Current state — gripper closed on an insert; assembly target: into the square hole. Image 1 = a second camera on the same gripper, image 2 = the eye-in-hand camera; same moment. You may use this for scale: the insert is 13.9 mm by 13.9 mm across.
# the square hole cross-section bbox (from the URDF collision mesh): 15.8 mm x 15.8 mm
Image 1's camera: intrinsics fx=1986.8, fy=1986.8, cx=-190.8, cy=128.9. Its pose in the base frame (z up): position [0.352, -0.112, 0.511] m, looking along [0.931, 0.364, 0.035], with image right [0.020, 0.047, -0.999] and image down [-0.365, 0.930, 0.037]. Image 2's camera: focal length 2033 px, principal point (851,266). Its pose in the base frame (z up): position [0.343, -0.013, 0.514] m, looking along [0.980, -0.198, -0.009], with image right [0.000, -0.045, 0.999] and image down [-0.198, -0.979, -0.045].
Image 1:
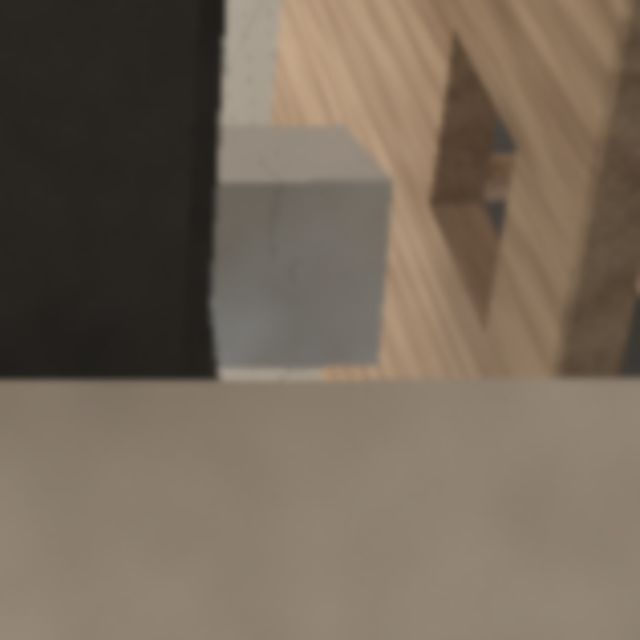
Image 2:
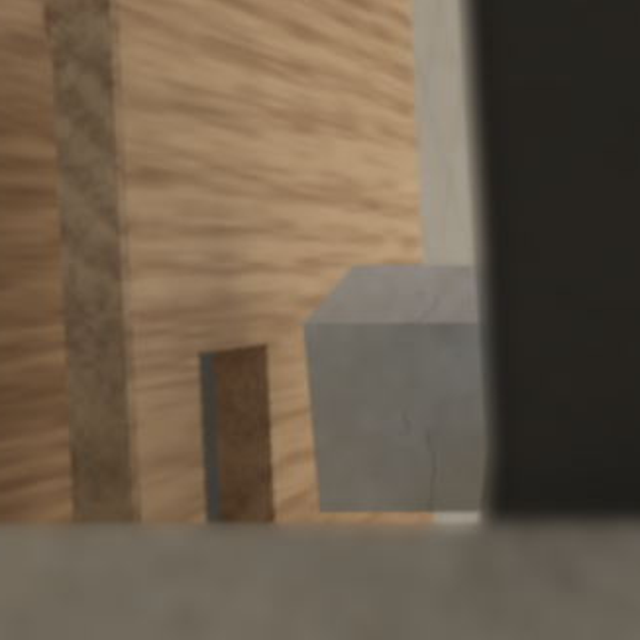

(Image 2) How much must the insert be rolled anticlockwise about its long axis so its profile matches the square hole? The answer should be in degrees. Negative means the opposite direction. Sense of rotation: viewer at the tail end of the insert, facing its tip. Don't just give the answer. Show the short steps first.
Across its tip, its midline runs from (329,292) to (344,474)
Matched to the square hole, that would run from (336,288) to (337,481)
So it's rolled about 16° anticlockwise
Answer: -16

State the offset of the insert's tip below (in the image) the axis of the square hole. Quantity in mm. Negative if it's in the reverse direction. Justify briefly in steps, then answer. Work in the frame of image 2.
Tip at (336,385), square hole at (239,457)
Gap along the axis ≈ 7.4 mm
Pushed straight in, it lands at (234,389)
Its miss has a component of 68.1 px toward the top of the picture
Scale that way ≈ 13.88 px/mm
Offset = 68.1 / 13.88 = 4.9 mm
Answer: -4.9

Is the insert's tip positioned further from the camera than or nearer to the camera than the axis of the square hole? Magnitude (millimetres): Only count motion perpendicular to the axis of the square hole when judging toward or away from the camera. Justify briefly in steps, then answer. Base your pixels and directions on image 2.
Image 2: tip at (336,385), square hole at (239,457)
Image 1: tip at (360,242), square hole at (469,178)
Let g be the gap along the axis, d the offset away from image 2's camera, and s the offset downward in image 2
s ≈ -4.9 mm
In image 2 it looks 6.8 mm out along the axis: 0.95 g + 0.3 d = 6.8
In image 1 it looks 4.4 mm across the axis (down is positive): -0.62 d - 0.78 s = 4.4
Solving: g = 7.5 mm, d = -0.9 mm
Answer: nearer, 0.9 mm

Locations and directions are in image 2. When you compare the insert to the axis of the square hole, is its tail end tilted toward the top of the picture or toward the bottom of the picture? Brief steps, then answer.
Tip at (336,385)
10 mm back along its center line: (475,384)
If it were straight, that would be at (475,378)
The difference has a component of 5.7 px toward the bottom of the picture
At about 13.91 px/mm, that's 5.7 / 13.91 = 0.4 mm
Its tail end leans asin(0.4 / 10) = 2° that way, so its tip points toward the top of the picture
Answer: down

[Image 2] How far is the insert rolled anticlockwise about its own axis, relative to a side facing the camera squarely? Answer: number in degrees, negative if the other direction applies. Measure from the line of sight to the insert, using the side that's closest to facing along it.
20
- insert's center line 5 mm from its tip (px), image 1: (292,242)
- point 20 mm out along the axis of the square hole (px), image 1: (190,188)
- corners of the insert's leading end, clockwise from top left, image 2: (353,265), (366,440), (319,512), (302,323)
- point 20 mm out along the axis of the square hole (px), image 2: (515,445)
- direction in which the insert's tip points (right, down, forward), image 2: [-1.00, 0.00, 0.01]
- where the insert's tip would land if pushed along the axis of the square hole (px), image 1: (462,238)
